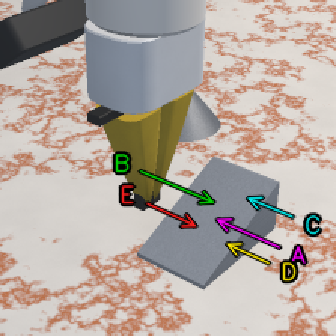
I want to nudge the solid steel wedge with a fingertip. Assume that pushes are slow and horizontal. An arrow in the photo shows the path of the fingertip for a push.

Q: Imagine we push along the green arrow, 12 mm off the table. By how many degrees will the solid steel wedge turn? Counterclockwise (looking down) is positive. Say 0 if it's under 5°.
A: -10
